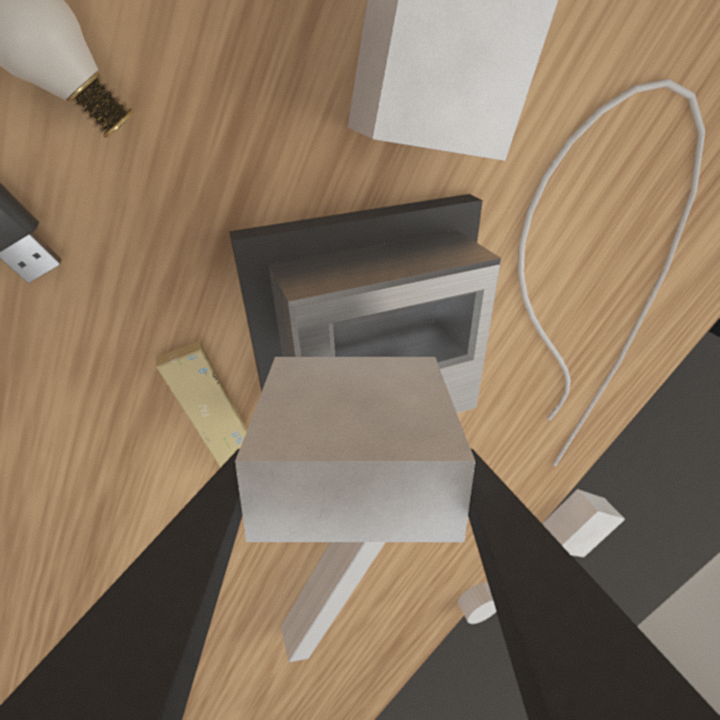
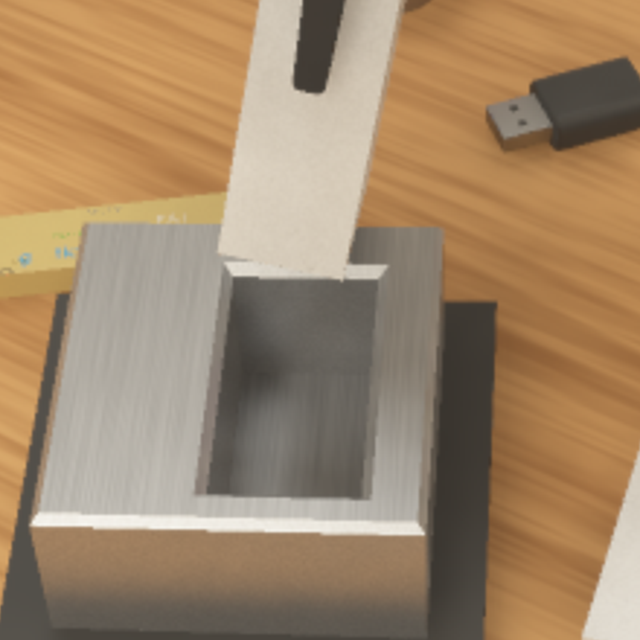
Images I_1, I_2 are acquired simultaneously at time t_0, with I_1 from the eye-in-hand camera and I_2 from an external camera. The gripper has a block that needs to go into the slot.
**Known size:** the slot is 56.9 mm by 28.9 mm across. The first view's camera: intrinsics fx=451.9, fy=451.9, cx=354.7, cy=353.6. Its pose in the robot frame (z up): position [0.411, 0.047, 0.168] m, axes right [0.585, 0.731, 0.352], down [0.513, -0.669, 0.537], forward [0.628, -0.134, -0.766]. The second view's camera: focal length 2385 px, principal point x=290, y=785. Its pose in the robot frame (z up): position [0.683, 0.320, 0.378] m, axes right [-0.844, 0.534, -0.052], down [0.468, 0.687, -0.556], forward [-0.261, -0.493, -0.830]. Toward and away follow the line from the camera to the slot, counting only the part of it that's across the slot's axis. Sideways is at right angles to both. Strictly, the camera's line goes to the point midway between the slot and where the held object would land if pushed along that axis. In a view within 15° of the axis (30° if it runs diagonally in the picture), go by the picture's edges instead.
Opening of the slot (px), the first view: x=408, y=343
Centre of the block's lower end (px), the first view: x=355, y=389
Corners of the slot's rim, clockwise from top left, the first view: x=334, y=327, x=479, y=294, x=470, y=357, x=339, y=392
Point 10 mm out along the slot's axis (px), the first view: x=421, y=358
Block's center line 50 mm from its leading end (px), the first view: x=355, y=493
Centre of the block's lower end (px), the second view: x=296, y=212
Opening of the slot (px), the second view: x=294, y=376
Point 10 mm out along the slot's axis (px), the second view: x=291, y=339
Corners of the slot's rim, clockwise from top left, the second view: x=232, y=269, x=378, y=271, x=361, y=491, x=205, y=487
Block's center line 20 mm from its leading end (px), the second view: x=315, y=113
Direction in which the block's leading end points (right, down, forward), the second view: [-0.17, 0.79, 0.59]
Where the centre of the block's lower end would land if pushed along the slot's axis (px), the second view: x=300, y=273
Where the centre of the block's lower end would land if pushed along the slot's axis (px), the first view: x=339, y=362
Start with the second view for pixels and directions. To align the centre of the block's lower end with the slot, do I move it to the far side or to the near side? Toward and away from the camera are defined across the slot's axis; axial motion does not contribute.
Near side
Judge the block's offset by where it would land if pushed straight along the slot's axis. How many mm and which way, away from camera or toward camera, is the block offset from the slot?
27.4 mm away from the camera.
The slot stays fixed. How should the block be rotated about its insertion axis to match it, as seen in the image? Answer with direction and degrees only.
counterclockwise 4 degrees
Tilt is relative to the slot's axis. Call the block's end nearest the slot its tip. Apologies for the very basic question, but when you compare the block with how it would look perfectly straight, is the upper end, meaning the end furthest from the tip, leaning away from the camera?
Yes
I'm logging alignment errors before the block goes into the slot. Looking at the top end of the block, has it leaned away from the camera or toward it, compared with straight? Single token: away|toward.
away
